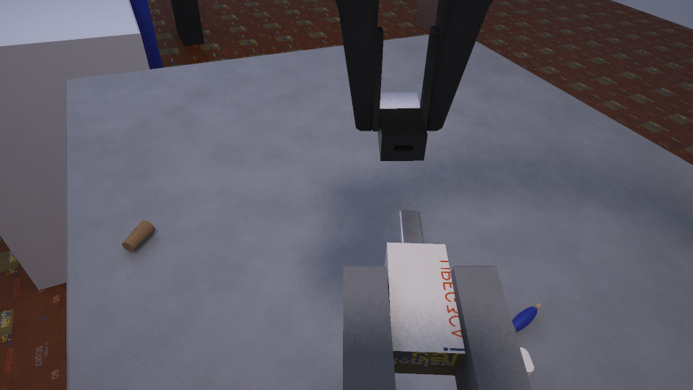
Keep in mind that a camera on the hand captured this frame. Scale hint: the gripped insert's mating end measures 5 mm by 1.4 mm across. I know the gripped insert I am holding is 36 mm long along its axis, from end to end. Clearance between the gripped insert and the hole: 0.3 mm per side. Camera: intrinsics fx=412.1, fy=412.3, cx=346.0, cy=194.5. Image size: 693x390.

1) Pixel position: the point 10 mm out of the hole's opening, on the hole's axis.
(407, 171)

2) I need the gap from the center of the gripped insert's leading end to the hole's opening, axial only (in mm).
24.3 mm

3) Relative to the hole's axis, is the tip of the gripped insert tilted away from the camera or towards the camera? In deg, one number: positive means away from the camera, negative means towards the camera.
1

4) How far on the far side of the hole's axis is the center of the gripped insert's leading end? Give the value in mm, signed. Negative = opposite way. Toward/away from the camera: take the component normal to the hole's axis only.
0.2

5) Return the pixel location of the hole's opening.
(403, 148)

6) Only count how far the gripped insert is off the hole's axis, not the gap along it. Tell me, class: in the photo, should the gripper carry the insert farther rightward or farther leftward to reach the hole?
It should carry it farther rightward.

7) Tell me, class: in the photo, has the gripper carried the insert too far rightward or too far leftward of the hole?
It has carried it too far leftward.

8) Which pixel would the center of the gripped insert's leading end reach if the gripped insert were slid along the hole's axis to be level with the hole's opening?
(399, 149)

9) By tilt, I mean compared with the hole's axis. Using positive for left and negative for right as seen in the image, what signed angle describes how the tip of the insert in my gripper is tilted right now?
-2°

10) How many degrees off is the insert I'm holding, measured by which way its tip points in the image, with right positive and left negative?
2°

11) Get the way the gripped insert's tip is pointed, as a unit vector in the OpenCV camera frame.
[0.04, -0.67, 0.74]

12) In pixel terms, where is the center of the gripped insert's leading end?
(409, 212)

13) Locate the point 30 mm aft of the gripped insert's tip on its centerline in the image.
(422, 332)

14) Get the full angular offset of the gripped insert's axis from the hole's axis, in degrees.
2 degrees
